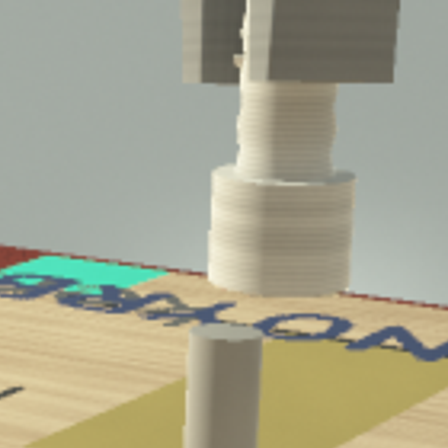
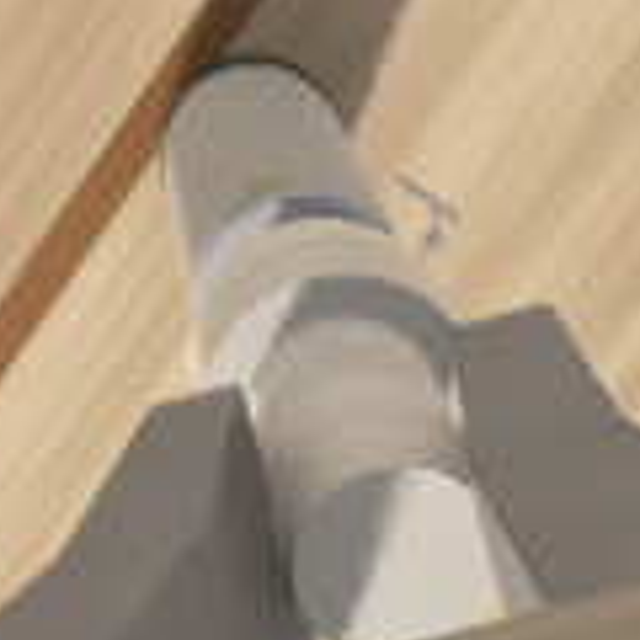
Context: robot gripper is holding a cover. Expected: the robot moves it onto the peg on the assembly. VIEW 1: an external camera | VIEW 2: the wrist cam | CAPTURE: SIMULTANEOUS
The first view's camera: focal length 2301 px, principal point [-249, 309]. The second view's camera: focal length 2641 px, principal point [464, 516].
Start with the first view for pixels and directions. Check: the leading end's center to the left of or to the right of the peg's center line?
Right
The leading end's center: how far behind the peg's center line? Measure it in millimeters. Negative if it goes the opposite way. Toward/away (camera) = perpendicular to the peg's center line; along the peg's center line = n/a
2.5
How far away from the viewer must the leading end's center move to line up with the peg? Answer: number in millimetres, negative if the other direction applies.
-2.5
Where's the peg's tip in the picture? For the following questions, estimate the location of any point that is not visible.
[226, 331]
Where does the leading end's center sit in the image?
[278, 284]
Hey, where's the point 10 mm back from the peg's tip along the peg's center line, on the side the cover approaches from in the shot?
[231, 229]
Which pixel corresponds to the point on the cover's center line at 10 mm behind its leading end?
[283, 181]
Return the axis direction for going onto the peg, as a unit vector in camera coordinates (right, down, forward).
[0.00, 0.98, 0.22]
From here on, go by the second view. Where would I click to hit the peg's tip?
[342, 411]
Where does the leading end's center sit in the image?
[320, 345]
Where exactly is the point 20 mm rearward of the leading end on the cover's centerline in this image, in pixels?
[366, 476]
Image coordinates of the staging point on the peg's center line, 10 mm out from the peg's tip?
[363, 474]
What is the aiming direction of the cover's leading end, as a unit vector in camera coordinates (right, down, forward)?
[-0.15, -0.35, 0.93]
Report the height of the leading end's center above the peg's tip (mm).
4.4 mm
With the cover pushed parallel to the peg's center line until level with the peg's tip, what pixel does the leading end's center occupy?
[312, 320]
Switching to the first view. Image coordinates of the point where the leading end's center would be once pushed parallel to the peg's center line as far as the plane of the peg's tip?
[275, 328]
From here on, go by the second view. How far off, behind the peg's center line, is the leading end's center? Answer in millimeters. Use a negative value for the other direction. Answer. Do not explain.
-5.3
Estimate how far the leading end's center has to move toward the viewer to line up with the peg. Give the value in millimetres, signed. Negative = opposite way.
-5.3
